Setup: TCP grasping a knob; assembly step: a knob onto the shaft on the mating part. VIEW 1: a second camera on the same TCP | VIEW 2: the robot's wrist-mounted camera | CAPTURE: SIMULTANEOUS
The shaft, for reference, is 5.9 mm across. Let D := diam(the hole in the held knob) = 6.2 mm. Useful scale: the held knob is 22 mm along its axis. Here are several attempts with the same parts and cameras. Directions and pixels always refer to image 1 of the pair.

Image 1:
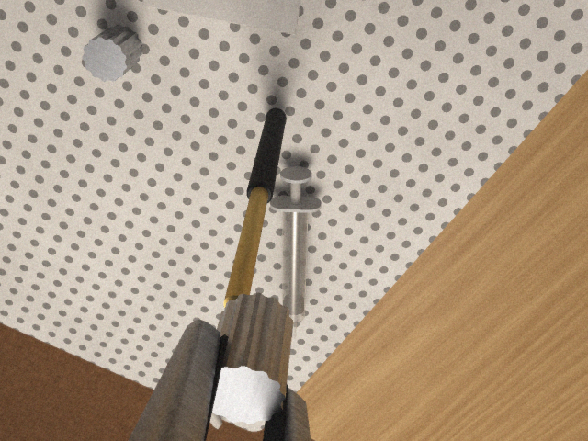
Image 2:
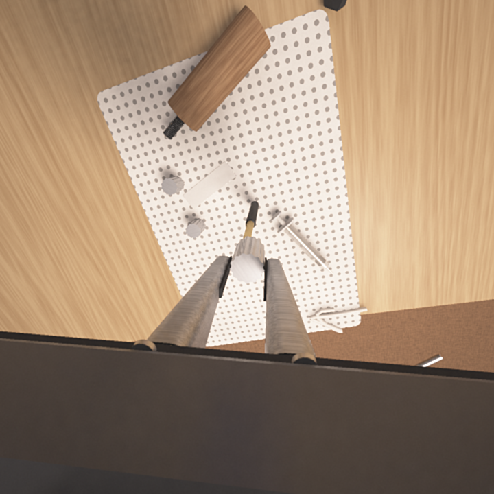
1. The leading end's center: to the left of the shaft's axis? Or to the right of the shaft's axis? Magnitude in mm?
5.7 mm right
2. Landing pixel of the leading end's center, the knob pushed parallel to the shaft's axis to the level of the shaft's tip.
x=259, y=307
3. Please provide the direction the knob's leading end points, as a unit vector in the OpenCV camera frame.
[0.07, -0.53, 0.85]

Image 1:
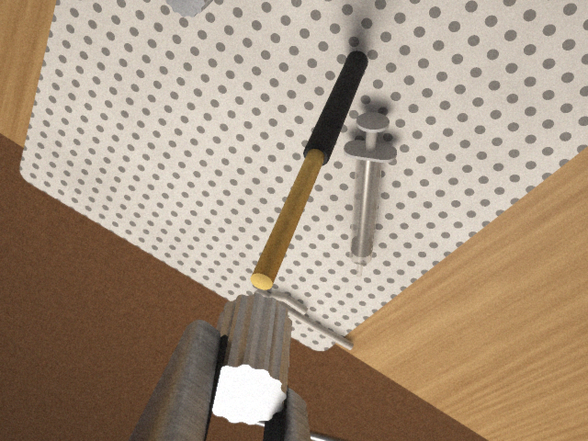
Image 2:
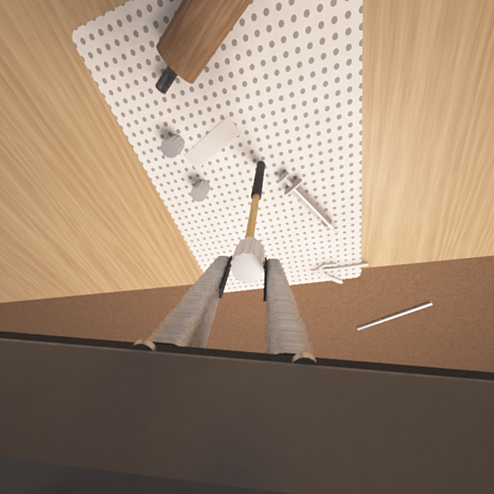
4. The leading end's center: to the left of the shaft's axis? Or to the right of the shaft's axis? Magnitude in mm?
2.5 mm right
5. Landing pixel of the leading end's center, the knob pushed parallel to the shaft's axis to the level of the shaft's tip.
x=271, y=284
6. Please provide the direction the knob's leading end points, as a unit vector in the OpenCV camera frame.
[0.05, -0.51, 0.86]
